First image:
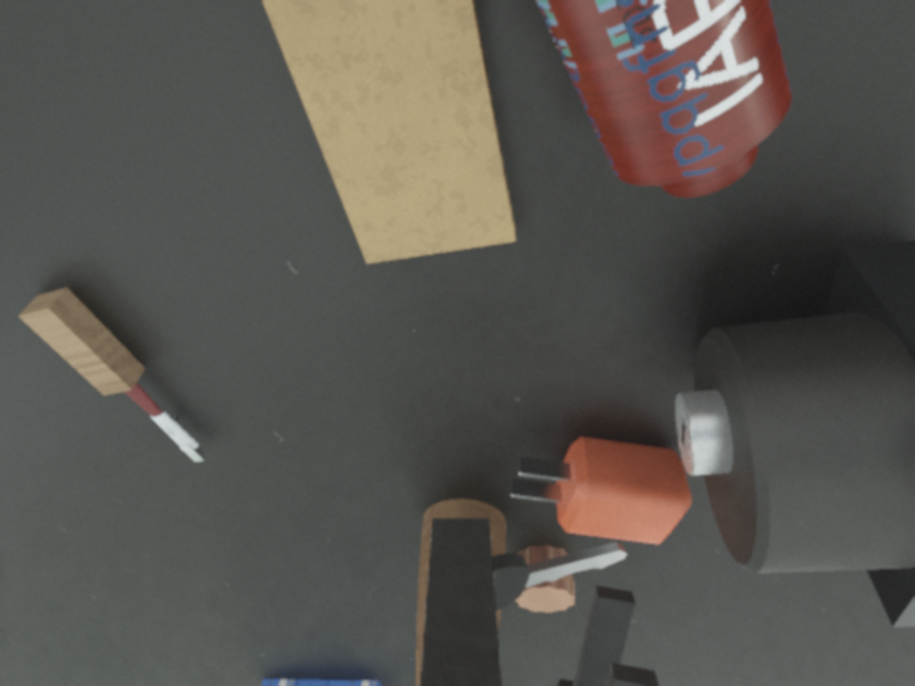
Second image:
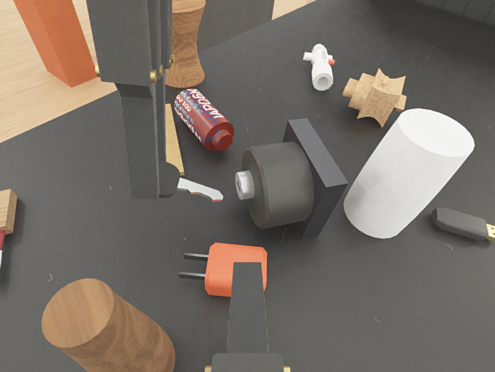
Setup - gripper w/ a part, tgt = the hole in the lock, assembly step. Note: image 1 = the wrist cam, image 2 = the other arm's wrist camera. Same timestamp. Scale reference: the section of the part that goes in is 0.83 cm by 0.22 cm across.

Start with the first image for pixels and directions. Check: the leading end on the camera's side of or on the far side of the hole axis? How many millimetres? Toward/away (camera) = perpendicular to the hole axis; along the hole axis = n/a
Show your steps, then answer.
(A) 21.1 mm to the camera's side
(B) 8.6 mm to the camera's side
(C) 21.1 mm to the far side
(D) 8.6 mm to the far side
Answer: The first image: leading end at (623, 552), hole at (683, 433)
The second image: leading end at (222, 198), hole at (238, 186)
Let g be the gap along the axis, d the offset away from the first image's camera, and s the offset downward in the first image
s ≈ 27.3 mm
In the first image it looks 17.9 mm out along the axis: 0.99 g + 0.16 d - 0.01 s = 17.9
In the second image it looks 5.9 mm across the axis (down is positive): 1.0 d - 0.1 s = 5.9
Solving: g = 17.0 mm, d = 8.6 mm
Answer: D

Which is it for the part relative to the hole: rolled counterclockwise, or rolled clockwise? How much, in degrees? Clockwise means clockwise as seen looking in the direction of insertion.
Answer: Clockwise, 2°

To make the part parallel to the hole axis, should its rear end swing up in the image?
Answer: Yes

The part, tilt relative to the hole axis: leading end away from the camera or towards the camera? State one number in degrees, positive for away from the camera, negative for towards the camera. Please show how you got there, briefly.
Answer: If it were straight, the part would be seen about 88° from end-on
It's seen about 62° from end-on
Its rear end leans 88 - 62 = 26° towards the camera, so its leading end points away from the camera
Answer: 26

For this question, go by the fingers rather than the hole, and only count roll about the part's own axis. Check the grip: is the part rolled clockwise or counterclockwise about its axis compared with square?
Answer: Clockwise
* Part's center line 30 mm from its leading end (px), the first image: (513, 580)
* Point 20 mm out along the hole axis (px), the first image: (599, 440)
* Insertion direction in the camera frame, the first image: [0.98, -0.11, -0.19]
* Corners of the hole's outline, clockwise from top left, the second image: (237, 180), (240, 189), (240, 192), (236, 182)
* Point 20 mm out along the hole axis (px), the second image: (210, 190)
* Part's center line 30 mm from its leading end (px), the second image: (173, 182)
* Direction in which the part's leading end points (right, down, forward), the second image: [0.90, 0.32, 0.30]
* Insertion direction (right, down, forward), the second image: [0.96, -0.16, 0.24]
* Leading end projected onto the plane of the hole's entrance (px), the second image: (249, 194)
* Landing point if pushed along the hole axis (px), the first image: (695, 549)

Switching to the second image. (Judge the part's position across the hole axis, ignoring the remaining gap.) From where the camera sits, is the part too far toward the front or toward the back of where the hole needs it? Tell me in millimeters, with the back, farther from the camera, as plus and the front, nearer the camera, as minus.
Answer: -27.9 mm

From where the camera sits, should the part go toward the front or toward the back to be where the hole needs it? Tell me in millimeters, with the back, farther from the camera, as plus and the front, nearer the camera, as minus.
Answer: +27.9 mm

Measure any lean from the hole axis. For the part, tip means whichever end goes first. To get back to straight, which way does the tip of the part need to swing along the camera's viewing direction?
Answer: Toward the camera

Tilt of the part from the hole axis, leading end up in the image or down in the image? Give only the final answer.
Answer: Down

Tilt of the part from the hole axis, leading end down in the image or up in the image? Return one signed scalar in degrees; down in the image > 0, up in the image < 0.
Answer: 28
